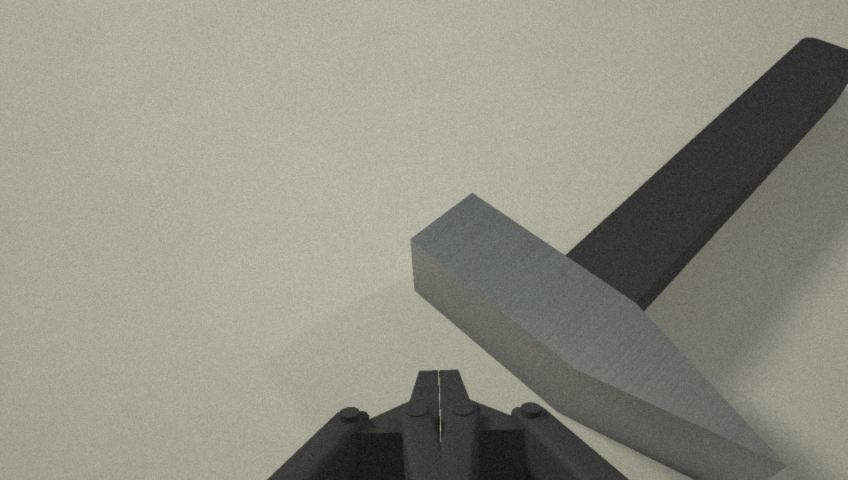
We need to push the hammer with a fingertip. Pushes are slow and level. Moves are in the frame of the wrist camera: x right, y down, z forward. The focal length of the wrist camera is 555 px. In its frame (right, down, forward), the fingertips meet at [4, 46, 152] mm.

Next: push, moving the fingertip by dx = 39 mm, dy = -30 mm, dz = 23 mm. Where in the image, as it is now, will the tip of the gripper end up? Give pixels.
[561, 293]

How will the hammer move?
It slides along with almost no turn.
